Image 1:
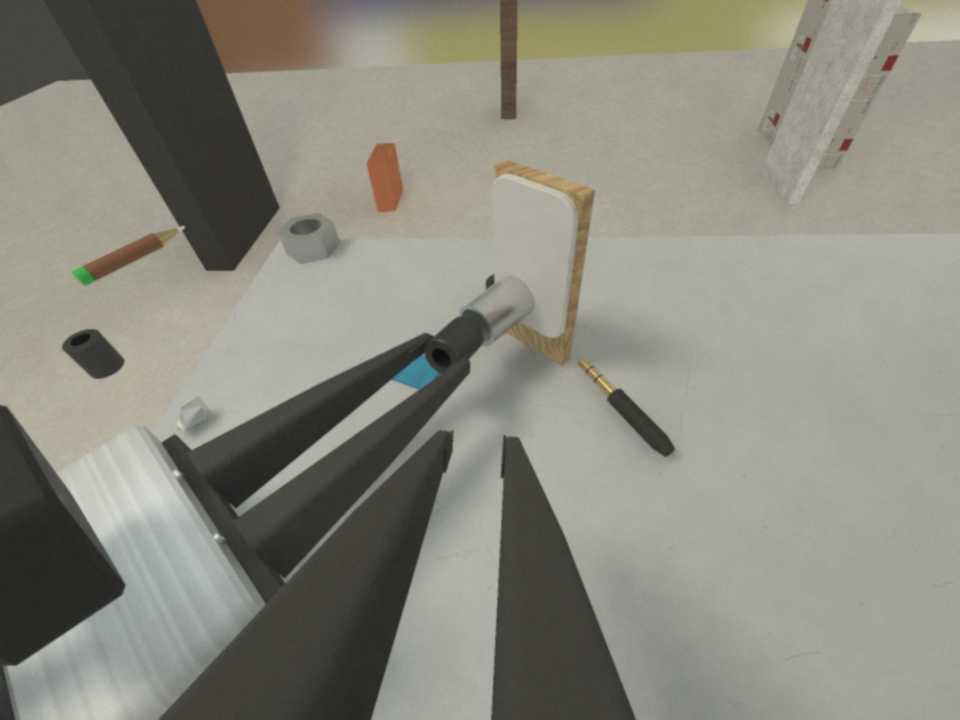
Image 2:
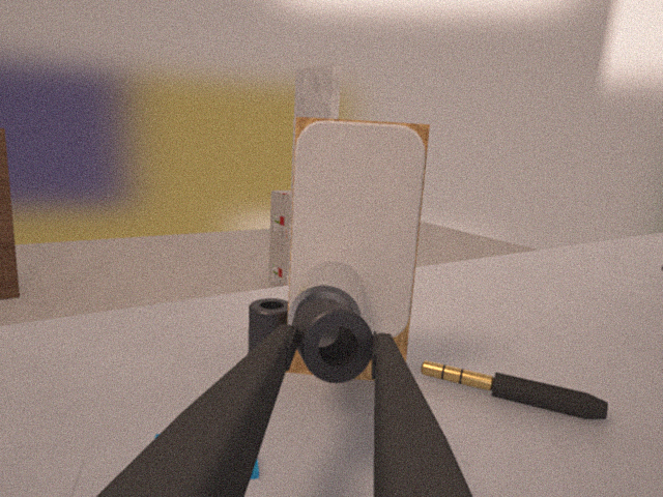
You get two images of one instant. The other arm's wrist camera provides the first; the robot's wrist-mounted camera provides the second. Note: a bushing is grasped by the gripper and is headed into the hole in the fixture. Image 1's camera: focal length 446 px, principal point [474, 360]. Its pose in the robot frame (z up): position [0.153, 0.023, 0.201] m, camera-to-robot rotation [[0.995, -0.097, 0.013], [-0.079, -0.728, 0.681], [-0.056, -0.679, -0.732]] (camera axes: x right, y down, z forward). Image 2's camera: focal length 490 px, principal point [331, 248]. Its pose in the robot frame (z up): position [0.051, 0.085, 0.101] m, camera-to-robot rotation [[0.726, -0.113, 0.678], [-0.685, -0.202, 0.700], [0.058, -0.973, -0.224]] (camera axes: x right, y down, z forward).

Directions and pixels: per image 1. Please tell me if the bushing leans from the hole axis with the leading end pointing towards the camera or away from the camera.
away
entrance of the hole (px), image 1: [476, 326]
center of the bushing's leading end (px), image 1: [466, 334]
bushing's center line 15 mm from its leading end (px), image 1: [451, 348]
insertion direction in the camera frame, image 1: [0.69, -0.56, 0.46]
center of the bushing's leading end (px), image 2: [322, 329]
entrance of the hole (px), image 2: [324, 321]
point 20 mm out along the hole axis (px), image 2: [318, 345]
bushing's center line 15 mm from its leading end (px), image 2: [331, 339]
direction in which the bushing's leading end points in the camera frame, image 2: [-0.19, -0.02, 0.98]
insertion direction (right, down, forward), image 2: [0.09, -0.22, 0.97]
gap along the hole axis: 7.6 mm
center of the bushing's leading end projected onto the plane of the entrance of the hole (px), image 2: [324, 321]
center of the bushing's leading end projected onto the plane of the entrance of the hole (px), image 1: [476, 326]
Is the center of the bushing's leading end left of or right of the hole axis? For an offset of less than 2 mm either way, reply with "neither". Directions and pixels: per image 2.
neither
